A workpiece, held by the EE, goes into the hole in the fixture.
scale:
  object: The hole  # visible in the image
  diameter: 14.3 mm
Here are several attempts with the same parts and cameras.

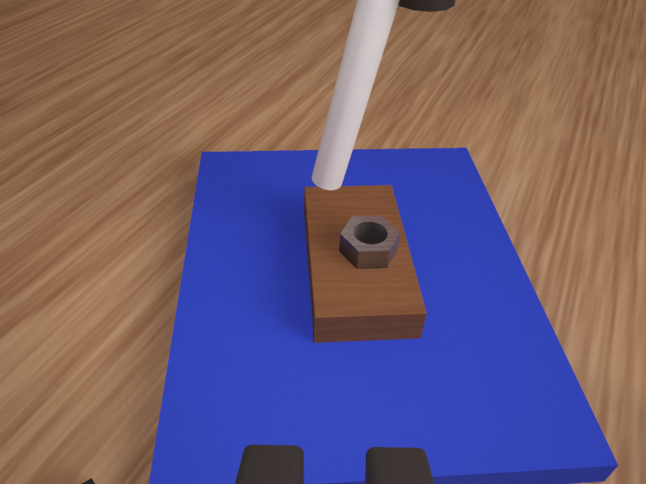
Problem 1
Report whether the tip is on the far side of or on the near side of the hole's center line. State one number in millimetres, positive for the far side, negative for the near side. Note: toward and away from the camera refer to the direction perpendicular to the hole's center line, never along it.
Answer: 27
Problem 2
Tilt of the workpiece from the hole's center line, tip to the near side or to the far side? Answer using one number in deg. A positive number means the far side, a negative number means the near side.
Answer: 2.7
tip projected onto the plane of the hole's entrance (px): [326, 190]

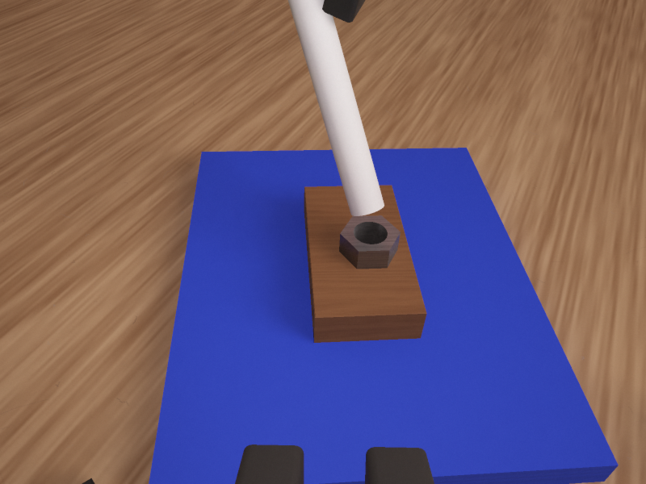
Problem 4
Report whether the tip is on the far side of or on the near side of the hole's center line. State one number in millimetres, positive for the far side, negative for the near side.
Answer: 1
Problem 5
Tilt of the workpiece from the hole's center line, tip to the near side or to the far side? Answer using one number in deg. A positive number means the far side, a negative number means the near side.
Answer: -22.3
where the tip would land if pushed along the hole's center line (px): [365, 230]

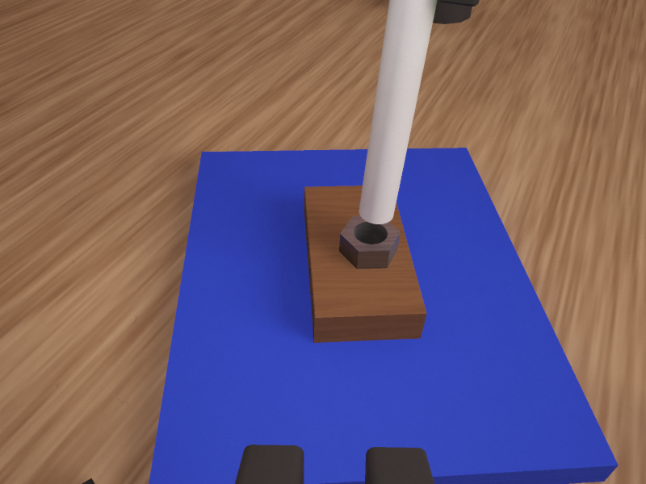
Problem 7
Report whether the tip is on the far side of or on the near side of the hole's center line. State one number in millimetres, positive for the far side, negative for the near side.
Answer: -1
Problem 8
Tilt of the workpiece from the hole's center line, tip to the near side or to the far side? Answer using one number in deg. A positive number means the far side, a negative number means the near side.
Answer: 0.5
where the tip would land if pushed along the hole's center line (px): [373, 234]

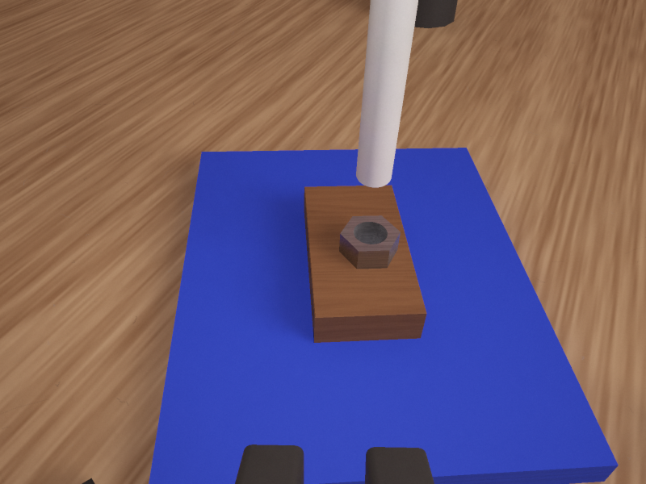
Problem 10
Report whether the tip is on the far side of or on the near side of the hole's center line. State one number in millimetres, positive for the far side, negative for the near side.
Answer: 6
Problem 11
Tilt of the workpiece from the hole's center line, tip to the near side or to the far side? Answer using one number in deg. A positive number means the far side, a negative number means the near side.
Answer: 8.0
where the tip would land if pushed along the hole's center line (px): [368, 223]

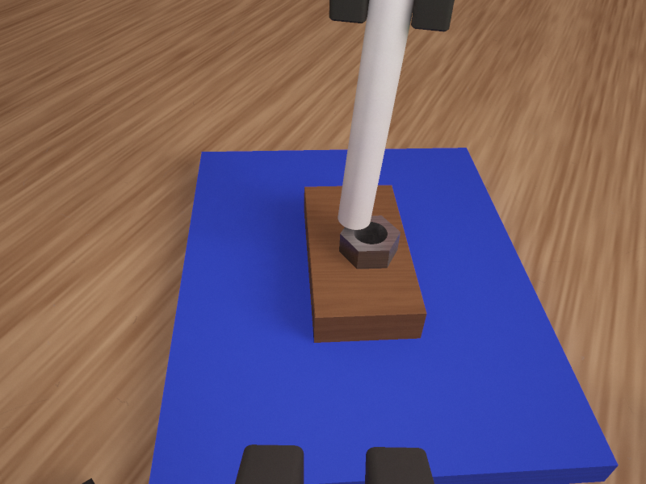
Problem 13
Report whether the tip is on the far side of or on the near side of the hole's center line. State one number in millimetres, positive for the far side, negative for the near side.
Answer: 7
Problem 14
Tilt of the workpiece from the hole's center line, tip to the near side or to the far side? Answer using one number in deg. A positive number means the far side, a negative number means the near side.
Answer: 0.7
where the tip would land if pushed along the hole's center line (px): [353, 220]

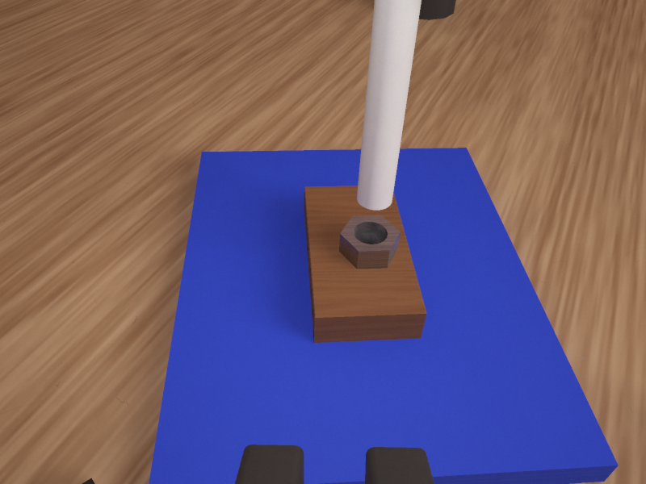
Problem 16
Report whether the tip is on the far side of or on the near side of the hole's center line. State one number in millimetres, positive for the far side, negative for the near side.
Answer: 0
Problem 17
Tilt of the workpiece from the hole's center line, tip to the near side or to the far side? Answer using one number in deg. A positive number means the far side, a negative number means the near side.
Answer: 0.0
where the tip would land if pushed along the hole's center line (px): [370, 232]

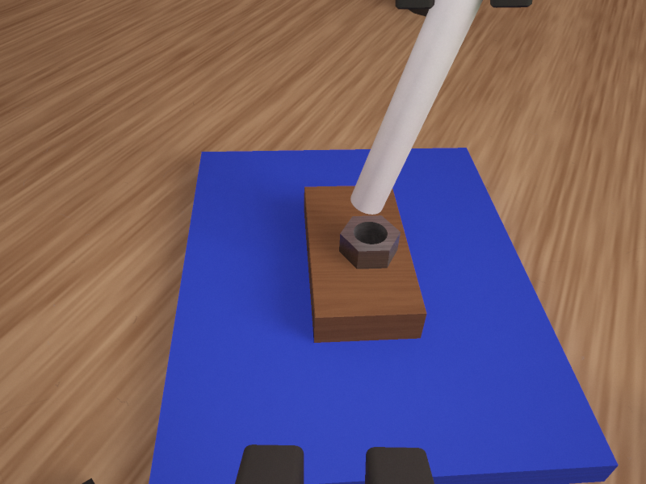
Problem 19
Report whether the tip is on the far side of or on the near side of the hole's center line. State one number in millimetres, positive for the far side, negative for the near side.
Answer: 7
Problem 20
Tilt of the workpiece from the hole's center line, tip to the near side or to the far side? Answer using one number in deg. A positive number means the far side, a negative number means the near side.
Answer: 0.5
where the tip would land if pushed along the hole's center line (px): [364, 221]

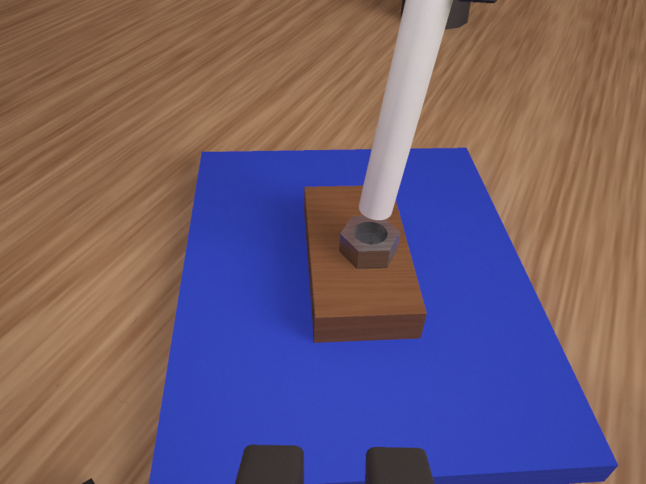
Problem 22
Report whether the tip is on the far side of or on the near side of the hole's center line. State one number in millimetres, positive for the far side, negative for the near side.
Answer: 6
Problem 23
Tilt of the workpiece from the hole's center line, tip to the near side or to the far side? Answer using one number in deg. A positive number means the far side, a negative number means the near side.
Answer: 1.1
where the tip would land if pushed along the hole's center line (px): [373, 224]
